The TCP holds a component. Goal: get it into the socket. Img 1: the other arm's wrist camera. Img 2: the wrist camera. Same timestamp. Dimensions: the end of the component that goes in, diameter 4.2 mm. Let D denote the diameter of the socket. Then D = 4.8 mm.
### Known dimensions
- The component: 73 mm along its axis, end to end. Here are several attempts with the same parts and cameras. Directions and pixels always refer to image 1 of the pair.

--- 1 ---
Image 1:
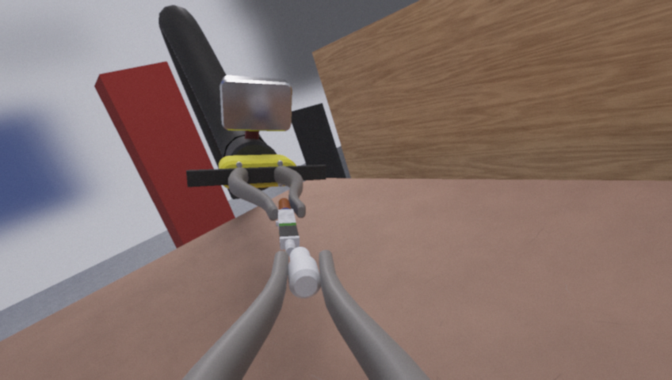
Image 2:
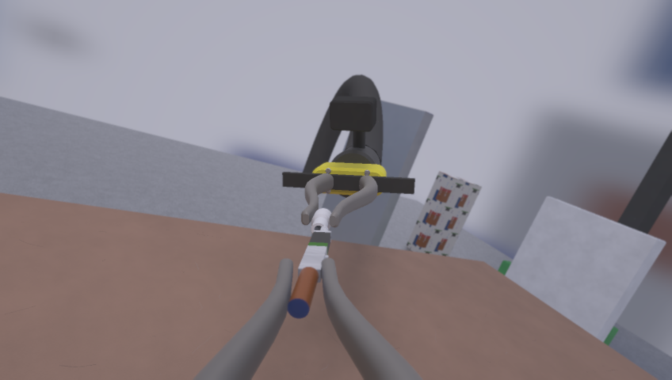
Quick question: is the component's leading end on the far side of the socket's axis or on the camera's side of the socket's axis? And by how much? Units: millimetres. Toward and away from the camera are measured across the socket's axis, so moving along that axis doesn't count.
1.4 mm to the camera's side

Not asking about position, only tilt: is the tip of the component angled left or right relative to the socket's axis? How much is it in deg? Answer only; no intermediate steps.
0.0°

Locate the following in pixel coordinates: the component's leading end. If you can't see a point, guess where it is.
[290, 251]

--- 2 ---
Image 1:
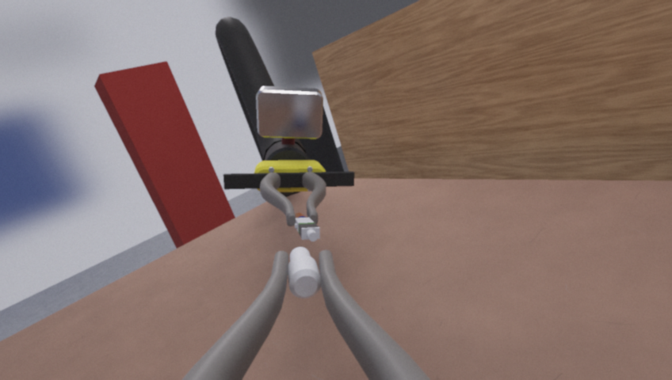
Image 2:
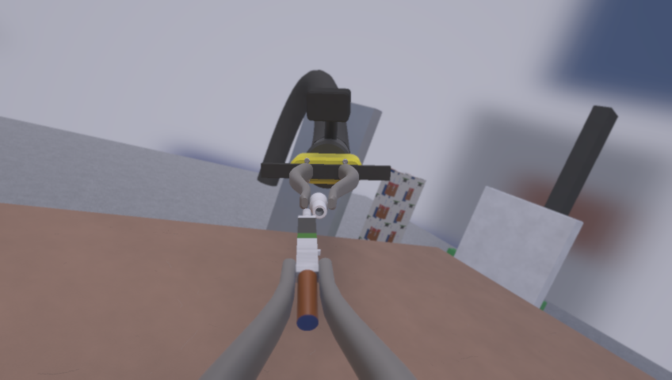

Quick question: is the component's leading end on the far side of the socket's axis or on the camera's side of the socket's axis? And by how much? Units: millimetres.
1.6 mm to the camera's side

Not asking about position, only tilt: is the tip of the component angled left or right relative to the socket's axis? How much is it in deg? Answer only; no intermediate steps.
3.1° right

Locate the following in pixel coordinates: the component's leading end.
[313, 236]

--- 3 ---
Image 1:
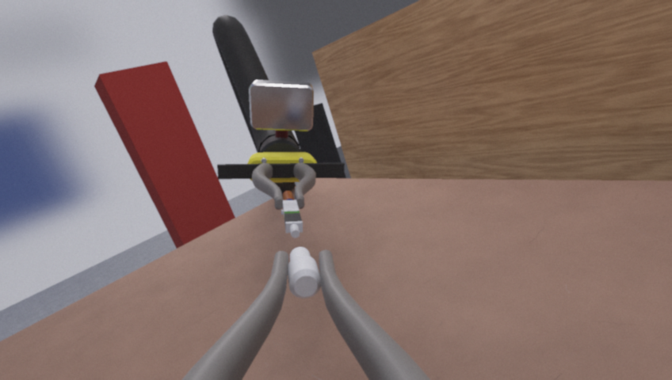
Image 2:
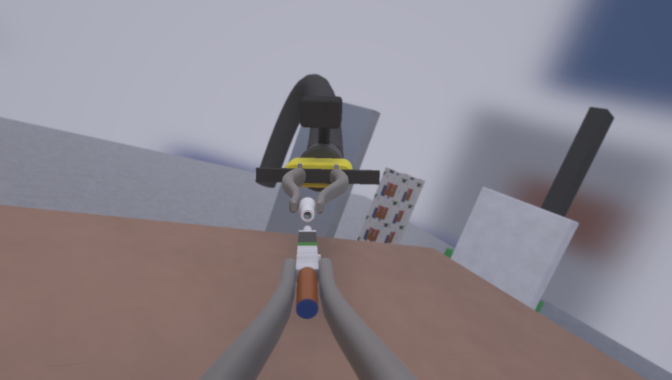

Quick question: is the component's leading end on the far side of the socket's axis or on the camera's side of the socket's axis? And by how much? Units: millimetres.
0.0 mm

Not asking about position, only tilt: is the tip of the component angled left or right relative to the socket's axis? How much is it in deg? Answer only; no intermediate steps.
0.0°

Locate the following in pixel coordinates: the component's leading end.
[295, 234]

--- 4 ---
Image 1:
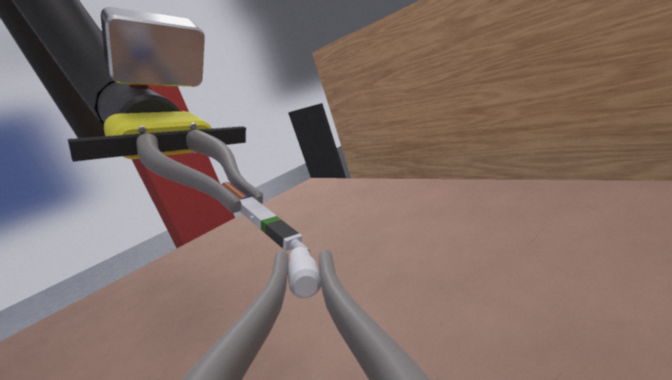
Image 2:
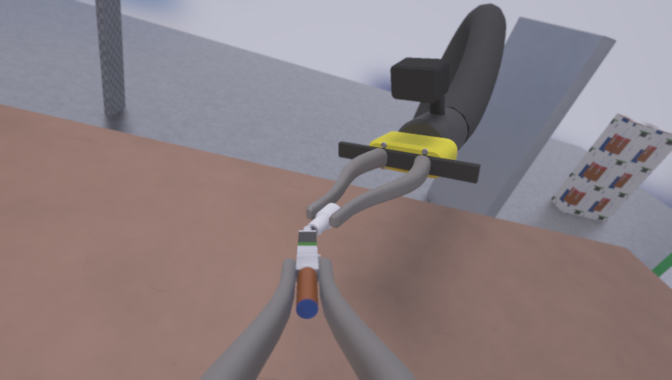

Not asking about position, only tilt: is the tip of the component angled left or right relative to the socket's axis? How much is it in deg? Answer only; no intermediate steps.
28.4° right

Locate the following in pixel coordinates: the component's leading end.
[306, 253]

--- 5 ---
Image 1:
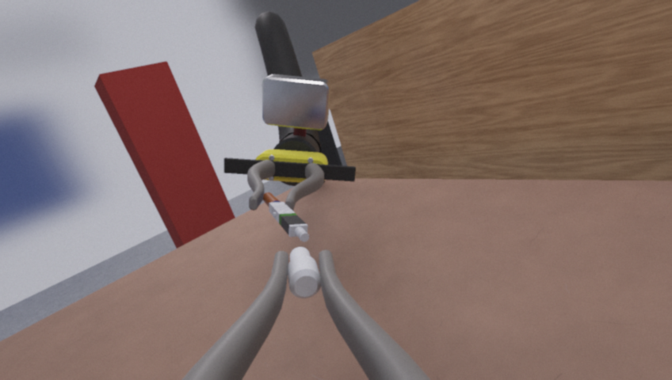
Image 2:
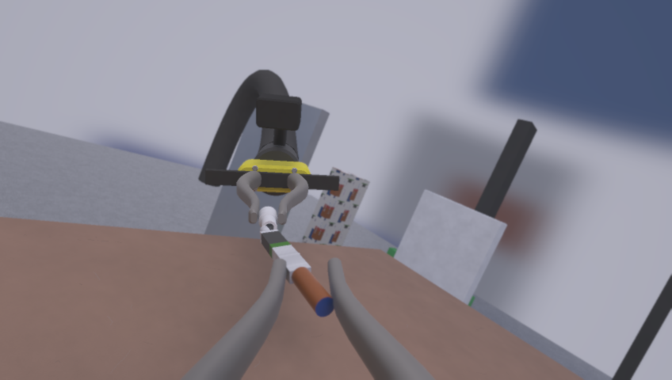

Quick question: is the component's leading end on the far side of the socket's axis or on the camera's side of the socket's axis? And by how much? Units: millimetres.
2.3 mm to the camera's side

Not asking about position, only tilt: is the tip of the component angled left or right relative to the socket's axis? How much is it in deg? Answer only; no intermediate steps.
12.7° right

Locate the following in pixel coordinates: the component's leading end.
[304, 237]
